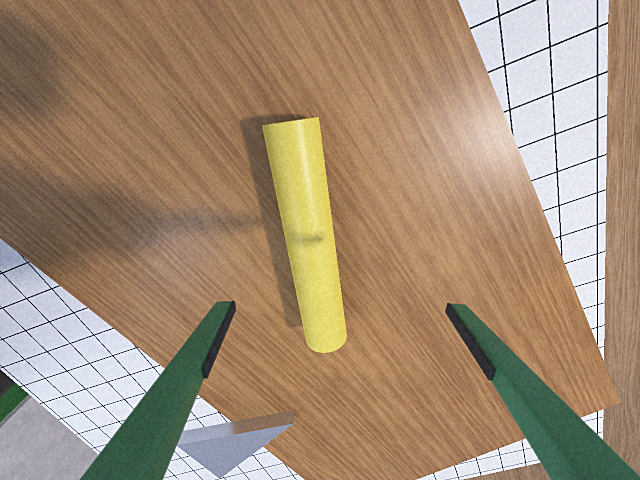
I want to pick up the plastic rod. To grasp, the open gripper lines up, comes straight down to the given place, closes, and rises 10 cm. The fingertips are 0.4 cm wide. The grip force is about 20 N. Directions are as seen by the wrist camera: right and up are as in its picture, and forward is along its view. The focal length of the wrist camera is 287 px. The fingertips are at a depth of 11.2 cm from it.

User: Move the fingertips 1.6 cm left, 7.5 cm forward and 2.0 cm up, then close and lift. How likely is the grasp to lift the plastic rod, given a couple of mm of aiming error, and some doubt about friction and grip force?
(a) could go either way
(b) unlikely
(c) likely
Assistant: a
